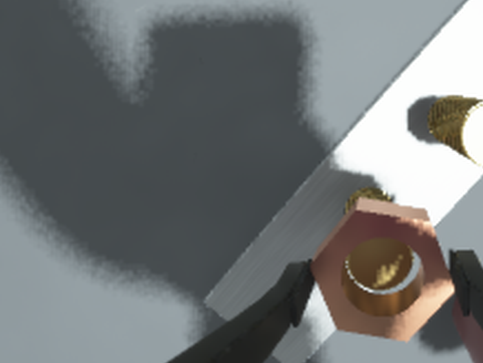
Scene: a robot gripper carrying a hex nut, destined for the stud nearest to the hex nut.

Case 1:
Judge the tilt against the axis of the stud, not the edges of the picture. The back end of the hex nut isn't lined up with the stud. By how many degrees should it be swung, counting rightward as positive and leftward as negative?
+4°
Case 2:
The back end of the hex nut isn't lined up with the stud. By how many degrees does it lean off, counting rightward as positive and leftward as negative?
-4°
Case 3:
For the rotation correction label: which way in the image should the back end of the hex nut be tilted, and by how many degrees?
Right, 4°
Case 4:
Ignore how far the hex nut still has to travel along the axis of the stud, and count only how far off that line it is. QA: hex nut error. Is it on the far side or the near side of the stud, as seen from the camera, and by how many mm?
Near side, 1.6 mm
